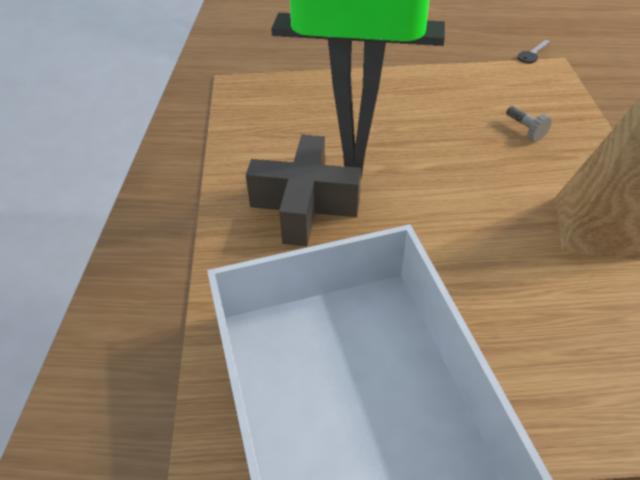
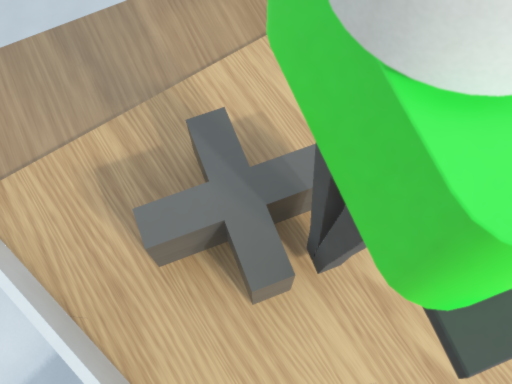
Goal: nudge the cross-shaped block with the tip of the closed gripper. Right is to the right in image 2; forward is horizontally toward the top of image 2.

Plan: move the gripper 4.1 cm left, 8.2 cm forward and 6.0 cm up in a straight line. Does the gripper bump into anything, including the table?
Yes
